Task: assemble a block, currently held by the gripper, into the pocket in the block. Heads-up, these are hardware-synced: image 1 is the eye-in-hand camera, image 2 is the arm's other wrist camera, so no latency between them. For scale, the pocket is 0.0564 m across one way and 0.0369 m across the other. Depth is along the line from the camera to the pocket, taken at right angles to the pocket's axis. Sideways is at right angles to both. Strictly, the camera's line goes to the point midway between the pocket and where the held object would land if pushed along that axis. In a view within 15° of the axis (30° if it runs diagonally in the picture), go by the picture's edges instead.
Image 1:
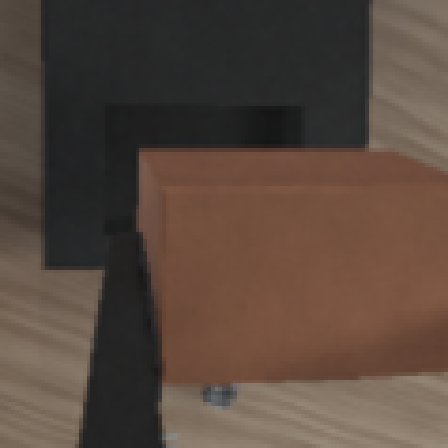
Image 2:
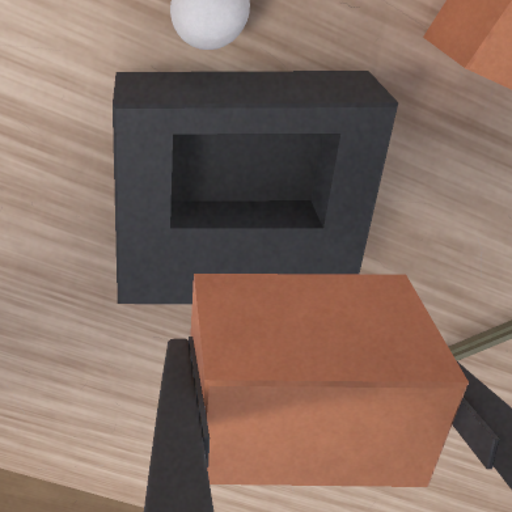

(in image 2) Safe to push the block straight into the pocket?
Yes. It's lined up and straight, so slide it straight in.
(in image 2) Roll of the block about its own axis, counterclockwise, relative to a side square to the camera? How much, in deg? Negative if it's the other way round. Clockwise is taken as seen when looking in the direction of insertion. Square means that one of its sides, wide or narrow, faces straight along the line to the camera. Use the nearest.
-20
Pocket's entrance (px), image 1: (204,171)
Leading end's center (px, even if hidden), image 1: (266,230)
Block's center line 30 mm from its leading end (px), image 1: (306,272)
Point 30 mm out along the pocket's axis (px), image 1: (222,191)
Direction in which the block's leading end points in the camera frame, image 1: [0.01, -0.15, 0.99]
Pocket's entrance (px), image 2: (251,183)
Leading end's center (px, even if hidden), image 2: (290,323)
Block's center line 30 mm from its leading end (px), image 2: (315,408)
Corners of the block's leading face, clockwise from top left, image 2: (196,274), (400,275), (375,367), (191,365)
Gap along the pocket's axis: 78.1 mm
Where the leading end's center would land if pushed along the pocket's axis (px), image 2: (249,186)
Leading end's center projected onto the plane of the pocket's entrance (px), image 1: (206,166)
